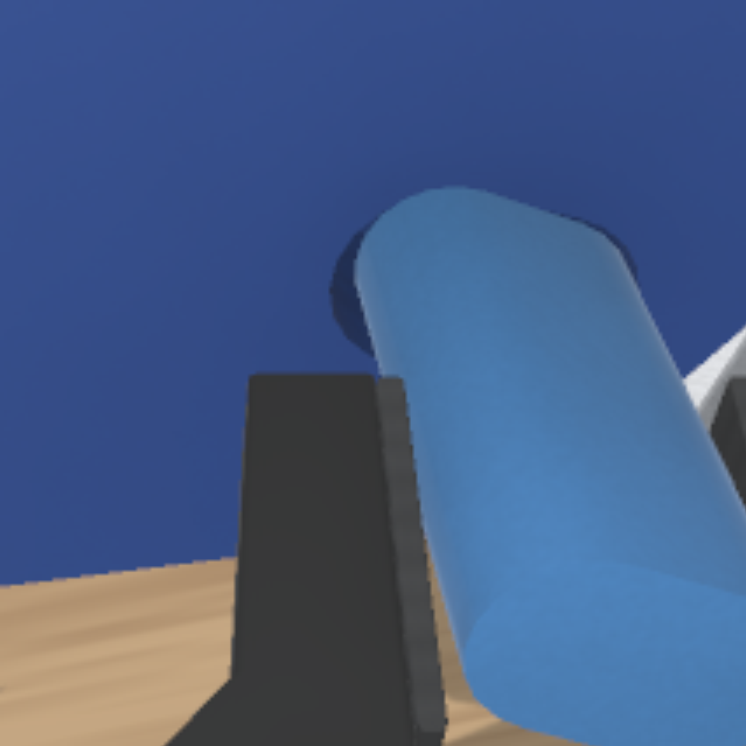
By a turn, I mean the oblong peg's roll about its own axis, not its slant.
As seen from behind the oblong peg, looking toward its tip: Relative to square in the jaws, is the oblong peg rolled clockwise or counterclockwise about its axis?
clockwise
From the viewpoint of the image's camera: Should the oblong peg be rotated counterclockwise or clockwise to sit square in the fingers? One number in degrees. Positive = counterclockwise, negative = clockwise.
23
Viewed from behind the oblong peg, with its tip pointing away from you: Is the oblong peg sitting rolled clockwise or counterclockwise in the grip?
clockwise
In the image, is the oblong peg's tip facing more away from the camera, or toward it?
away
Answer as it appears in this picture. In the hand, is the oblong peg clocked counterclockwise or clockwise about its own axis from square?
clockwise
